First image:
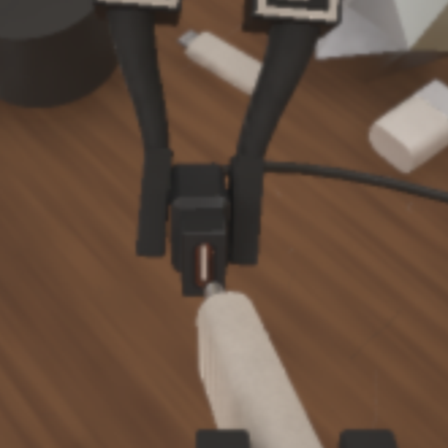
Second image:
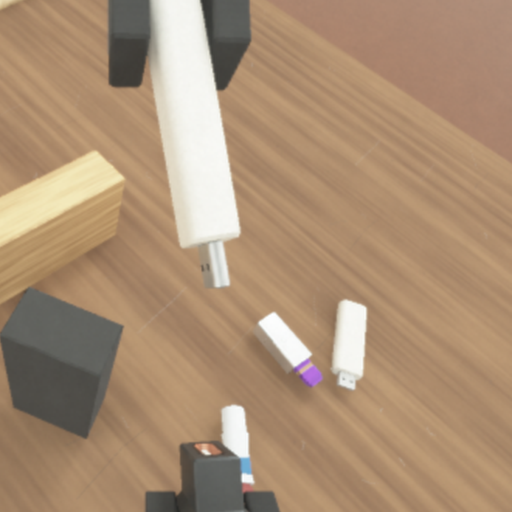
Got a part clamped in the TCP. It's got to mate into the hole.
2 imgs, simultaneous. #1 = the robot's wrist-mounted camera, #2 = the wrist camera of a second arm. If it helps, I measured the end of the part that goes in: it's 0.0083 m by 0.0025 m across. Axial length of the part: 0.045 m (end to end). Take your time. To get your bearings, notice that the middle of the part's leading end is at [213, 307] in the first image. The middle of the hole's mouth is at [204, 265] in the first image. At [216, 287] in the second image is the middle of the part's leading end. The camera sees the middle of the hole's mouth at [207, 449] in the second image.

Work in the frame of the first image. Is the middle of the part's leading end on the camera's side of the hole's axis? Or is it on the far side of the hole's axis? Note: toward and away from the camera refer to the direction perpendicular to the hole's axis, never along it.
camera's side

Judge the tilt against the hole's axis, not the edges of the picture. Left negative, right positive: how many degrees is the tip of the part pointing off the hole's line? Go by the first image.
-8.2°
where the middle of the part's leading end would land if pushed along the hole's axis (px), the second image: [229, 464]

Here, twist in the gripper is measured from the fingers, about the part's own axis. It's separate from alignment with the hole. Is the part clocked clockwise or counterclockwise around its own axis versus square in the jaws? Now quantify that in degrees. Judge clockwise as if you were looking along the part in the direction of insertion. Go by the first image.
0.6 degrees counterclockwise
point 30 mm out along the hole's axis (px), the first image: [219, 389]
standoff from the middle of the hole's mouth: 26 mm
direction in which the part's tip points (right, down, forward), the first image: [-0.15, -0.26, 0.95]
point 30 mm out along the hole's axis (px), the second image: [196, 273]

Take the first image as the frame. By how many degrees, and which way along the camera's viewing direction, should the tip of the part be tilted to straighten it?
5.4° toward the camera
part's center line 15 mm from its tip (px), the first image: [239, 371]
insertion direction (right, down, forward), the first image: [-0.02, -0.37, 0.93]
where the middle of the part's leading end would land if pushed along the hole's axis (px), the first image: [201, 210]
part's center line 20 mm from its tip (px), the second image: [194, 159]

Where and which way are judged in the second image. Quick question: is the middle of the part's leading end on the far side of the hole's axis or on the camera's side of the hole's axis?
camera's side

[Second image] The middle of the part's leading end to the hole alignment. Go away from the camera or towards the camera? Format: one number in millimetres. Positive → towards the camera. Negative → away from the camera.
-11
